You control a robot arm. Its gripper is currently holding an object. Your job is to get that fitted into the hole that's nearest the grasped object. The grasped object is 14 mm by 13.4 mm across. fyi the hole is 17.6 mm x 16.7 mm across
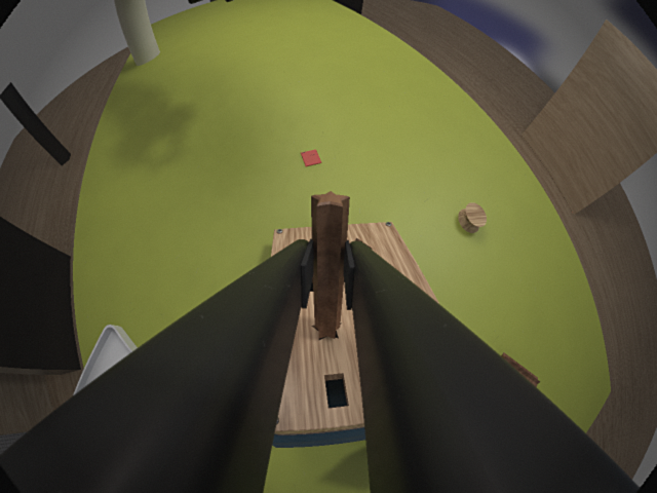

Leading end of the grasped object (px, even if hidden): (327, 330)
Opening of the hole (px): (327, 328)
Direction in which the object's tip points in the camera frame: [-0.02, 0.82, 0.58]
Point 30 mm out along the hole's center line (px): (326, 292)
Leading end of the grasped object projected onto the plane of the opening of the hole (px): (327, 332)

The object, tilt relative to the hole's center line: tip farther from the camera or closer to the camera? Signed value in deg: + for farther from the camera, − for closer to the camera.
-1

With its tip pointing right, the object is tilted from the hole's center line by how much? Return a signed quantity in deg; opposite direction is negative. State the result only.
-1

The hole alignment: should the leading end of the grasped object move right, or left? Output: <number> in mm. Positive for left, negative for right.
0.0
